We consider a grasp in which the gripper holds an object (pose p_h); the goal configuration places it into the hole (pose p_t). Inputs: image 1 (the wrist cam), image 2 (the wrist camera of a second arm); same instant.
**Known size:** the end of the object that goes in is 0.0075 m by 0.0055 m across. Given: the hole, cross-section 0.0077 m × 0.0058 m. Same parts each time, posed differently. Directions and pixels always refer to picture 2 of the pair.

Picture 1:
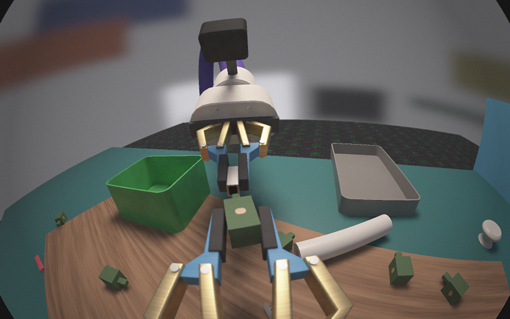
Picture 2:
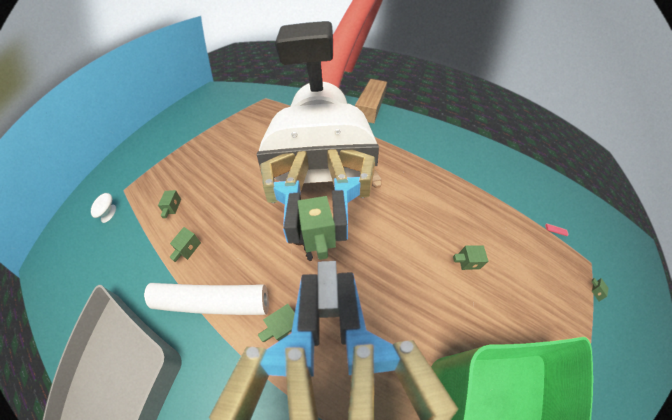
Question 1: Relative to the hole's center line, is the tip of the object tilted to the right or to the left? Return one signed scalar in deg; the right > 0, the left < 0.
8.9
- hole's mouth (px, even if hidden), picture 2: (327, 267)

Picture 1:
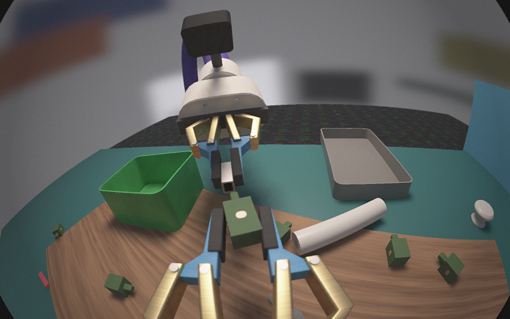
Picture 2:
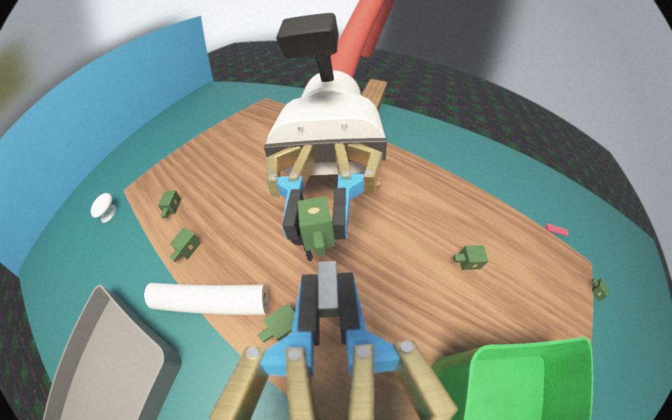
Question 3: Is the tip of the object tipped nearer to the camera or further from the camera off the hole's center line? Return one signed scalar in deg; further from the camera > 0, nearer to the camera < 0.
-6.1
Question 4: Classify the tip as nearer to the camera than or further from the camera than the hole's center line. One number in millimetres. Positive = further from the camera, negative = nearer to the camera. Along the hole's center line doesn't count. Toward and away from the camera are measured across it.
-0.8
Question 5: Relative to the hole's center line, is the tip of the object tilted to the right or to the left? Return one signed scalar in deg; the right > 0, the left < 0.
6.6
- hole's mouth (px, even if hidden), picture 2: (327, 267)

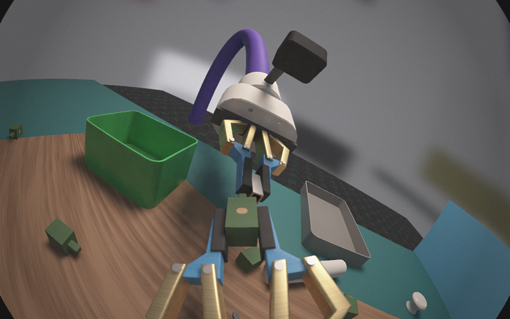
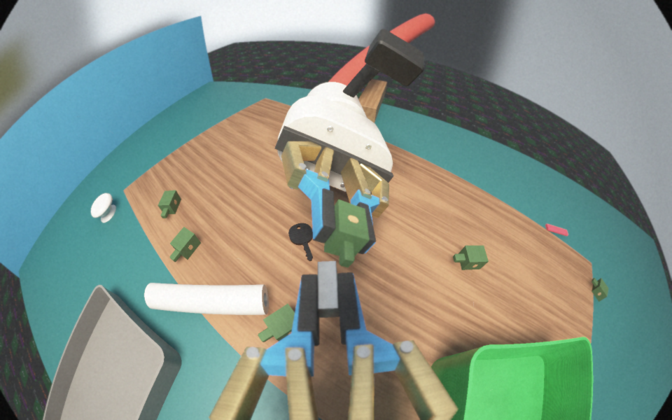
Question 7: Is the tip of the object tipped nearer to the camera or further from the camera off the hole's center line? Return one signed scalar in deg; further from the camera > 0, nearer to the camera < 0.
0.0
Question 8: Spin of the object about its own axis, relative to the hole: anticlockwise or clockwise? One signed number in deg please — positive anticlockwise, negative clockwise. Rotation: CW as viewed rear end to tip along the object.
26.6
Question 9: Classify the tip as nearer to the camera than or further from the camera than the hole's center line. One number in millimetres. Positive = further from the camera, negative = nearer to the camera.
0.4
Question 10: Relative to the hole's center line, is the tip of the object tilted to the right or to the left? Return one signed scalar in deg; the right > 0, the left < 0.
-2.2
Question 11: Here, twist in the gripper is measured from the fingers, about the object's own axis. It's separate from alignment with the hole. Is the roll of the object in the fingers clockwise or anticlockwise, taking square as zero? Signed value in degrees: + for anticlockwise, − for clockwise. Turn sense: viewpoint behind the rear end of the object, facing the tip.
-2.3
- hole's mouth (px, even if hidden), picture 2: (327, 267)

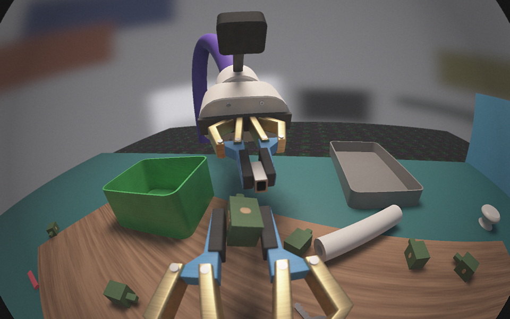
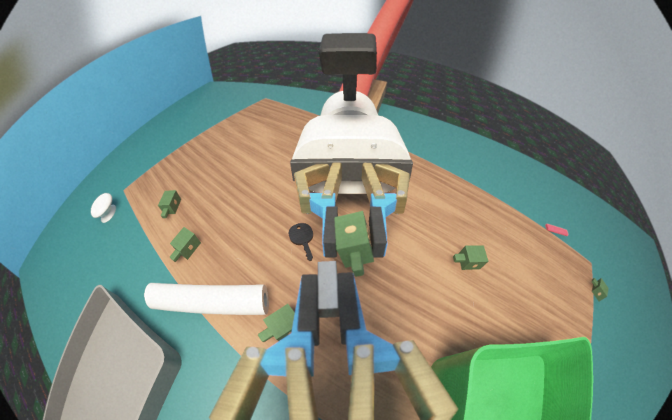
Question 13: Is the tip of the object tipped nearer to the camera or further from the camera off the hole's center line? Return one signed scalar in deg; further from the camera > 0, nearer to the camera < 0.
0.3
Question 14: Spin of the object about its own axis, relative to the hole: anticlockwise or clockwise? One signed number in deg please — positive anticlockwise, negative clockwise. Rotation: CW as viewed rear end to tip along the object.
-14.6
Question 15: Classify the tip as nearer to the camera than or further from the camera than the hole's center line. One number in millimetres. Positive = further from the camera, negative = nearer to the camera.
8.0
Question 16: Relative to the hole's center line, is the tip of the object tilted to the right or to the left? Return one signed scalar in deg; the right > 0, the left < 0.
-0.2
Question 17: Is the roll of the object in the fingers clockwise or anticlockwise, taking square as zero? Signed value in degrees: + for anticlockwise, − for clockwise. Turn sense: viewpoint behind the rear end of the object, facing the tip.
-14.6
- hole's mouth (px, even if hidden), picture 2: (327, 267)
